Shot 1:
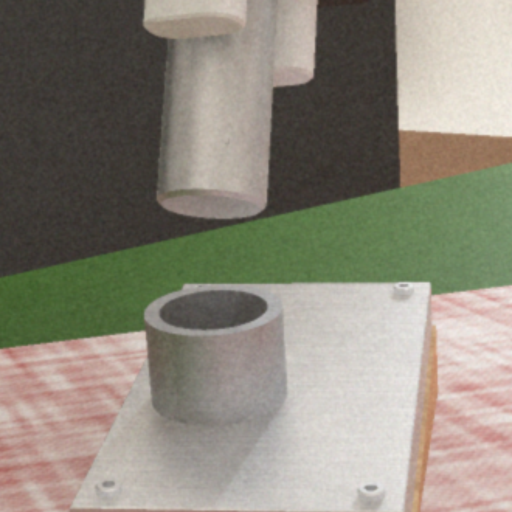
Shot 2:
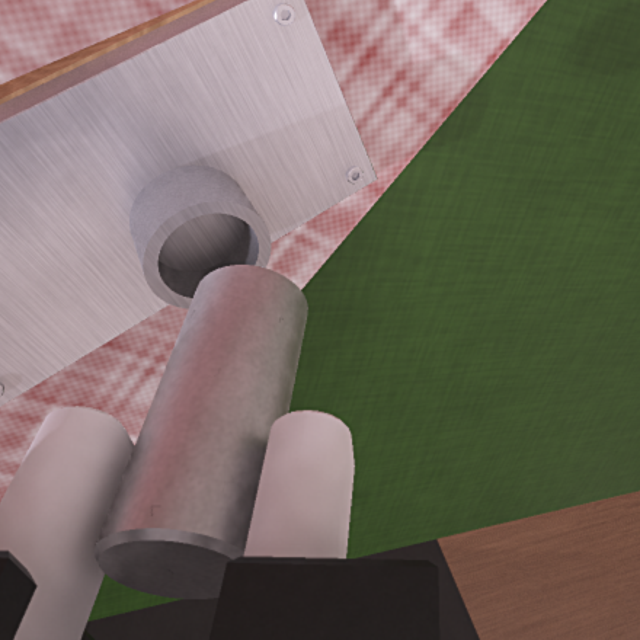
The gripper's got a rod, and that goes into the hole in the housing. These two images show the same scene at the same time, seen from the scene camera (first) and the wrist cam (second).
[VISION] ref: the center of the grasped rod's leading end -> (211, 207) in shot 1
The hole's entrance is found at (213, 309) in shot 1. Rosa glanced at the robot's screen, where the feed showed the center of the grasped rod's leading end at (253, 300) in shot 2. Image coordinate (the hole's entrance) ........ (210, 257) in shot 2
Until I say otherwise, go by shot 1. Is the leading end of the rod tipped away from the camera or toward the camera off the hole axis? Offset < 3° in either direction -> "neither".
Toward

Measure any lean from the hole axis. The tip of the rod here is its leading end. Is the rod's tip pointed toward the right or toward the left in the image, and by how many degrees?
Toward the left, 8°

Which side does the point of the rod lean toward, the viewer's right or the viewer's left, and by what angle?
The viewer's left, 8°

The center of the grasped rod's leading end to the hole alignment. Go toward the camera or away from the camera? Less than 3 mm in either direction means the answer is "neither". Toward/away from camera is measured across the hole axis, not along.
Away
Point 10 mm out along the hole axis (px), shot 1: (209, 258)
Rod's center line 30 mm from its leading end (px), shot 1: (221, 48)
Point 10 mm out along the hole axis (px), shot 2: (223, 284)
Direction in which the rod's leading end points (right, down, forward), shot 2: [0.02, -0.63, 0.78]
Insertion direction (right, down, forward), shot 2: [-0.49, -0.45, 0.75]
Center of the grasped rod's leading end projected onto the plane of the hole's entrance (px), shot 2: (222, 242)
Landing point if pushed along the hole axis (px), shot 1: (219, 316)
